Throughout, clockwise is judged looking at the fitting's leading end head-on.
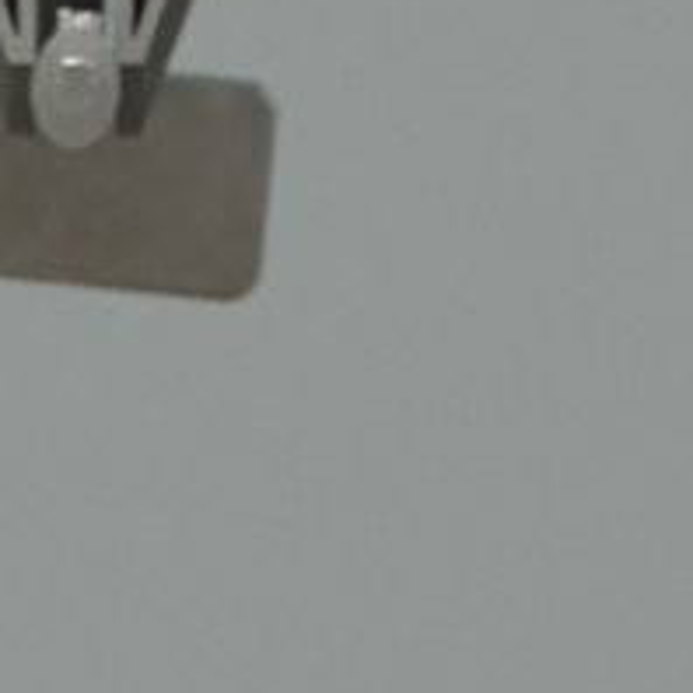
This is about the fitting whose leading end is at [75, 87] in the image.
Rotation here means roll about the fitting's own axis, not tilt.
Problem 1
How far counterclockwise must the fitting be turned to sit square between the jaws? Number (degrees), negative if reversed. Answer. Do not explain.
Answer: 4
